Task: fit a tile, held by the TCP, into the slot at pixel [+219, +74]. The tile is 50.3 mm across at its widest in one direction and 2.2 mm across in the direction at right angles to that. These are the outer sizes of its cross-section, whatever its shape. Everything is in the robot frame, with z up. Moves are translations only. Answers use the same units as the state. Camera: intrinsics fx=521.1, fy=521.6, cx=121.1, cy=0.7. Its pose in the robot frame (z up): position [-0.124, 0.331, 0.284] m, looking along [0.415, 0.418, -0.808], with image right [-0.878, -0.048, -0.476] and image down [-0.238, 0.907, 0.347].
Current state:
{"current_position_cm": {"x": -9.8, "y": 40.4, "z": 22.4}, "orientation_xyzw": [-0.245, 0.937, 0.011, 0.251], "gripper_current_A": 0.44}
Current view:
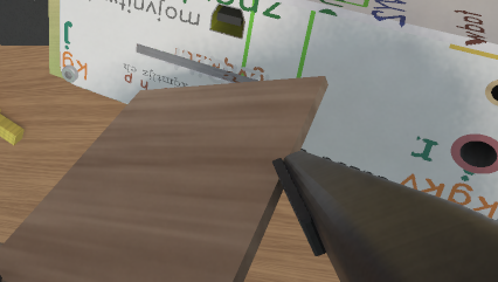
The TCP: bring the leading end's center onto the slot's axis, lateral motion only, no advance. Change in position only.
{"x": 0.5, "y": 0.6, "z": 0.0}

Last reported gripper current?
0.44 A

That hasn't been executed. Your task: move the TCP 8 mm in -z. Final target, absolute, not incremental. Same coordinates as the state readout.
{"x": -9.8, "y": 40.4, "z": 21.6}
